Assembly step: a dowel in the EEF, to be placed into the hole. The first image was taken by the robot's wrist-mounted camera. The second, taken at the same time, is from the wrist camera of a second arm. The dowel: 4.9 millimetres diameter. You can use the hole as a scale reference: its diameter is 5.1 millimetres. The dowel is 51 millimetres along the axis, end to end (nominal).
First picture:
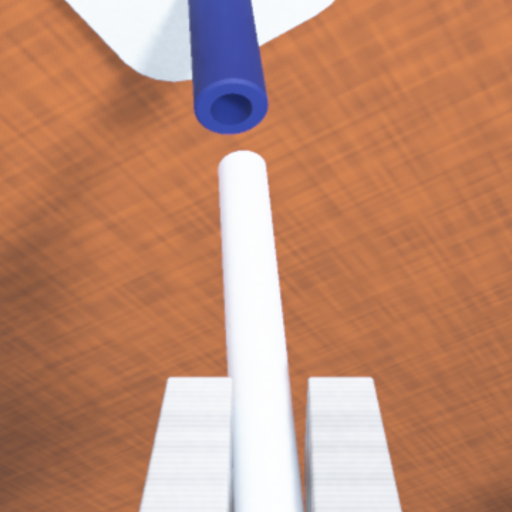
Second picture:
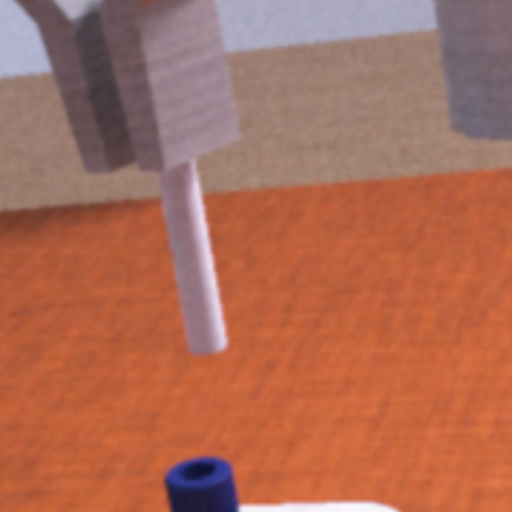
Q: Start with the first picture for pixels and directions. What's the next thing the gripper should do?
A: Shift the dowel 5.5 mm away from the camera. Then push it straight in.
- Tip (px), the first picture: (241, 167)
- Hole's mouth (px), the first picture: (231, 109)
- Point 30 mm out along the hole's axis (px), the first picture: (254, 322)
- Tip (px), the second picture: (208, 349)
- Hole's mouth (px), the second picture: (197, 471)
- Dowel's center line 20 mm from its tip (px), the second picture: (181, 202)
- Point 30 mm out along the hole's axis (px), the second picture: (156, 256)
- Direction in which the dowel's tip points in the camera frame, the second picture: [0.17, 0.94, 0.29]
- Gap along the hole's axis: 15.2 mm
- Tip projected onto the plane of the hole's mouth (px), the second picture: (227, 454)
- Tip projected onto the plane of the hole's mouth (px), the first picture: (231, 74)
